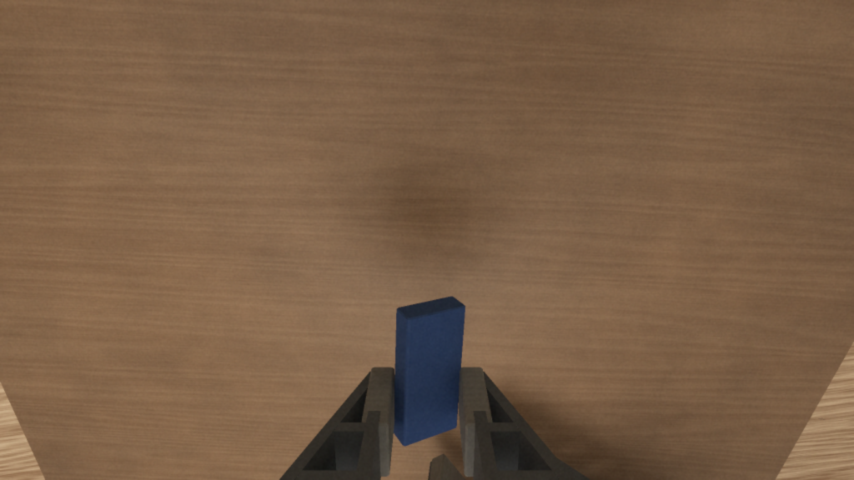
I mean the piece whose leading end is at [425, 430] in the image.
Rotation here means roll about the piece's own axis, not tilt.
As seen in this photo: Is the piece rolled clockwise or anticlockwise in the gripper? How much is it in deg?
Anticlockwise, 30 deg
